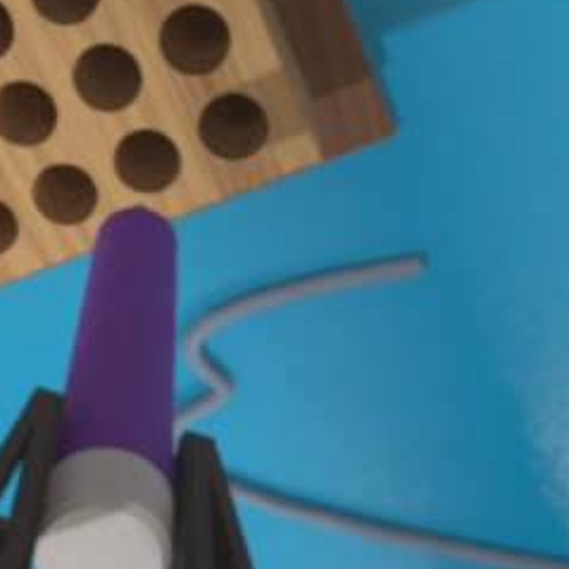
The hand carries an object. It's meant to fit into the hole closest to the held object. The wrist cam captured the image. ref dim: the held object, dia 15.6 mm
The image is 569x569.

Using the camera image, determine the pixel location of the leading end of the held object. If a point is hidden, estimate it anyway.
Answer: (140, 206)
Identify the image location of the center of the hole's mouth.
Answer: (147, 161)
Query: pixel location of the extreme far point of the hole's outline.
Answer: (137, 192)
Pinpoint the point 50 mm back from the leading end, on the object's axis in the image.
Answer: (127, 326)
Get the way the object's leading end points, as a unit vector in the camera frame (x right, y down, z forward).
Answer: [0.03, -0.38, 0.92]
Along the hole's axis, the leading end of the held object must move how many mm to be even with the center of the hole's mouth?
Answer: 30.3 mm
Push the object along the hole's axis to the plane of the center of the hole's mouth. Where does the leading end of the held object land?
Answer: (155, 157)
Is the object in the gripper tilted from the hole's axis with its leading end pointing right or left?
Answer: Left
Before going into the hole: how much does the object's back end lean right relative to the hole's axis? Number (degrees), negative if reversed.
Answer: +4
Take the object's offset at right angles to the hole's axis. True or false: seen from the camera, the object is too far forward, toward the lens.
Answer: True
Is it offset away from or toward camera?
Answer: Toward
